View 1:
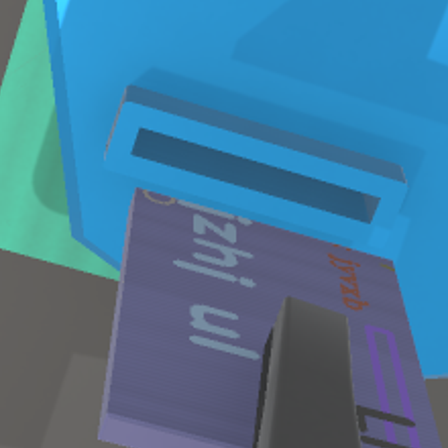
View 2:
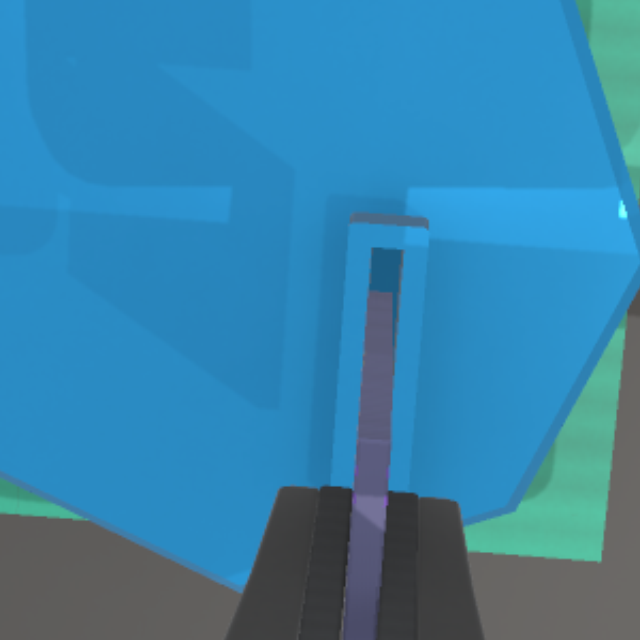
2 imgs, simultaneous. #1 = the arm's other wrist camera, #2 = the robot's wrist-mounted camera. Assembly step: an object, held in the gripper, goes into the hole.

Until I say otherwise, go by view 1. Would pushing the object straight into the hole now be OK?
Yes. It's lined up and straight, so slide it straight in.
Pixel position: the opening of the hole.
(257, 176)
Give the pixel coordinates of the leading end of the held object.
(262, 233)
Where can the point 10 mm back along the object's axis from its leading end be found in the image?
(266, 293)
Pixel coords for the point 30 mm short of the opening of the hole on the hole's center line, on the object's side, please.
(270, 350)
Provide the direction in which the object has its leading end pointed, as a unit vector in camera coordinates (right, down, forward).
[-0.06, -0.30, 0.95]
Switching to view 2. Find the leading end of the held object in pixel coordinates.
(370, 426)
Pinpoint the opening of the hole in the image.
(377, 376)
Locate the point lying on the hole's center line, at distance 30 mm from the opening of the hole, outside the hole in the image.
(369, 518)
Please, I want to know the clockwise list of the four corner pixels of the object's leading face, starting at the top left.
(367, 290), (392, 292), (372, 558), (348, 556)
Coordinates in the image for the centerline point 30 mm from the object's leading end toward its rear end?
(361, 607)
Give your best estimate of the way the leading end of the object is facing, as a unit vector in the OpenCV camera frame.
[0.02, -0.15, 0.99]
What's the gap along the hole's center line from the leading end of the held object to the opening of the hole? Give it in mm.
12.4 mm
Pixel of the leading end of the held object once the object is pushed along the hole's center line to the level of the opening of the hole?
(373, 376)
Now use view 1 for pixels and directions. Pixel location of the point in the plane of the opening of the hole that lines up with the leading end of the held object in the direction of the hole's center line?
(257, 172)
